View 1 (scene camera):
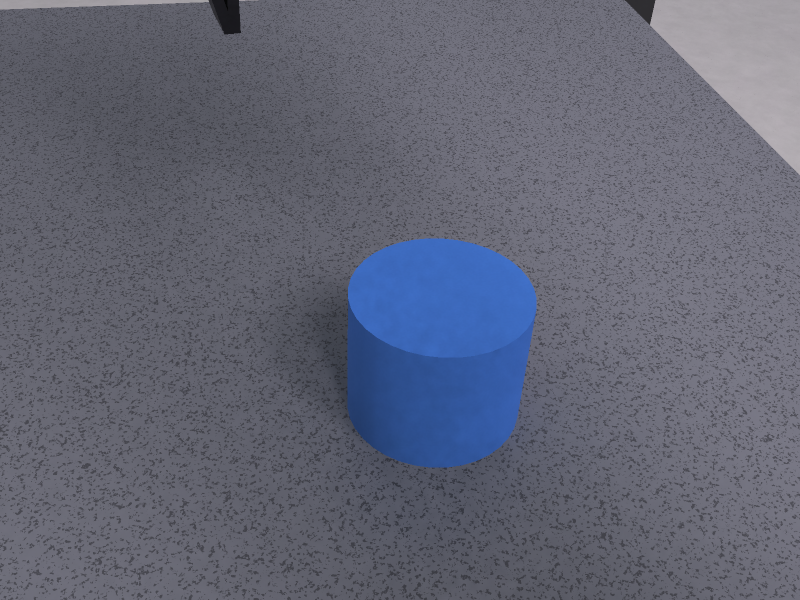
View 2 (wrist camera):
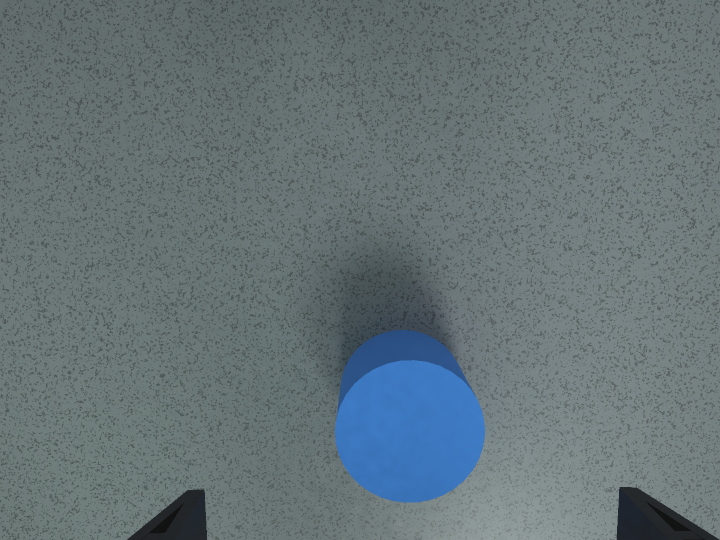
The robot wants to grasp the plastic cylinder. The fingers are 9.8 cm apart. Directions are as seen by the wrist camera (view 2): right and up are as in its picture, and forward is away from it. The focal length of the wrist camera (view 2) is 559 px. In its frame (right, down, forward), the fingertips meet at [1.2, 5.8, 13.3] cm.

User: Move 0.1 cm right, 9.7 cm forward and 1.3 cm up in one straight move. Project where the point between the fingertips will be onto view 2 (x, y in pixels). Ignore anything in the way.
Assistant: [391, 378]

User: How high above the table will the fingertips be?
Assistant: 3.7 cm

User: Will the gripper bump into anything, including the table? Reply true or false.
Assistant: false

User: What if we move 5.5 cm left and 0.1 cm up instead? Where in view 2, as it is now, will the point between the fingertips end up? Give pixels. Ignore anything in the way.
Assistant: [178, 510]

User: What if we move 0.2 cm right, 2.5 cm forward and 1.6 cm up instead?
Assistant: [411, 421]
